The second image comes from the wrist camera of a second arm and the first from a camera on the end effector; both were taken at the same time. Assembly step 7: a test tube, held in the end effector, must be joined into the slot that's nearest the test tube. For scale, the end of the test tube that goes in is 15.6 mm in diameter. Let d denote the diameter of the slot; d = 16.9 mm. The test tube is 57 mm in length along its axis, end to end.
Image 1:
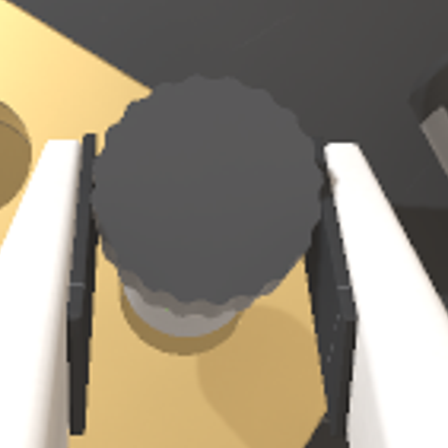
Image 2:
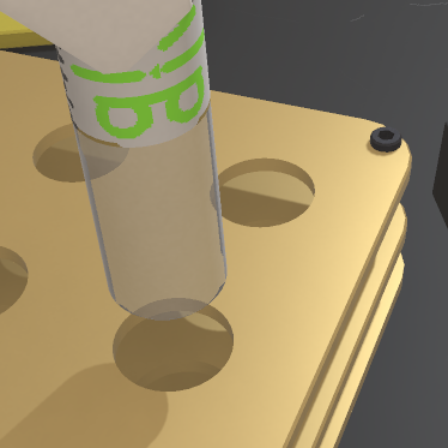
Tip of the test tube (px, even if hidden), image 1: (186, 274)
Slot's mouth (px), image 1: (183, 290)
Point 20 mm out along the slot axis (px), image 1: (187, 271)
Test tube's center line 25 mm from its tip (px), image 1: (193, 244)
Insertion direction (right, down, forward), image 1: [-0.04, 0.13, 0.99]
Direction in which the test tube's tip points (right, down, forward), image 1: [-0.04, 0.13, 0.99]
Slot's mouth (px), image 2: (172, 342)
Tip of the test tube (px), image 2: (167, 279)
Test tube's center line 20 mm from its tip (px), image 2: (149, 160)
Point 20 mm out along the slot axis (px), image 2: (156, 237)
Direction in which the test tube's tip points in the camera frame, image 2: [0.09, 0.74, 0.67]
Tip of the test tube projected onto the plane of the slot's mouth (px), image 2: (177, 342)
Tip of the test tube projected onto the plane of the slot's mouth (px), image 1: (183, 286)
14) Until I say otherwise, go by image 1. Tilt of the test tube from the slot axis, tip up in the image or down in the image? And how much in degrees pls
0°
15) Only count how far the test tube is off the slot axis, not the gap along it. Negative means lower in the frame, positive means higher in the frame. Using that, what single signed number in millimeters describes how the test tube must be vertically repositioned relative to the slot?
-1 mm
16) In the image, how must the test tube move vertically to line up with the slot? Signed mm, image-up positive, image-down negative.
-1 mm
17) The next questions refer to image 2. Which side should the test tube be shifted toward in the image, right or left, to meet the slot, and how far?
Left, 1 mm
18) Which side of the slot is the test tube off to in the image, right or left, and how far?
Right, 1 mm
